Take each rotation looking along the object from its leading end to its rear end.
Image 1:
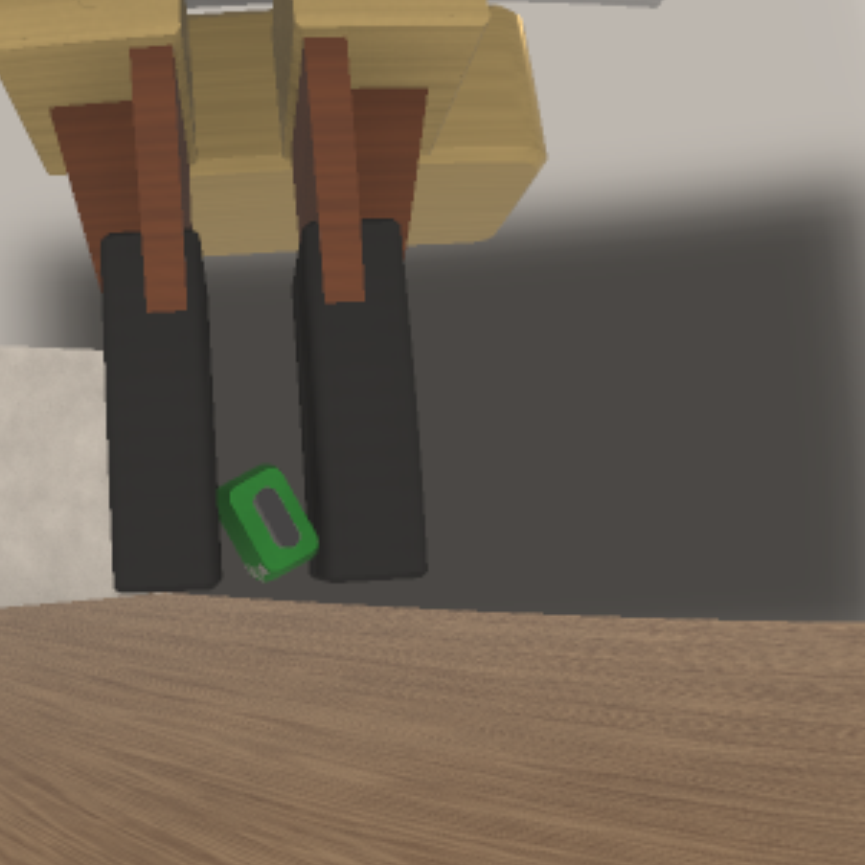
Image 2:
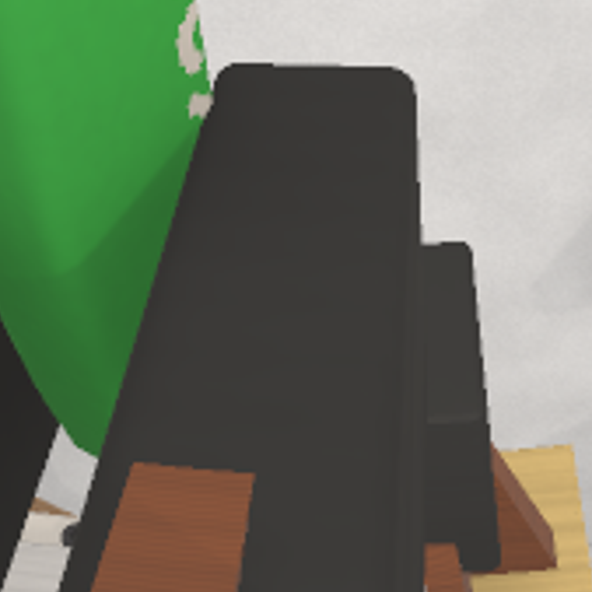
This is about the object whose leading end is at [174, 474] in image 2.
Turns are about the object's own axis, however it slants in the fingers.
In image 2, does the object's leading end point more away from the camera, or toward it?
away

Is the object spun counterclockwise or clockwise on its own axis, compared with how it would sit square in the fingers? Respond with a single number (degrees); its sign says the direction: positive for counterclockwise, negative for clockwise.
26
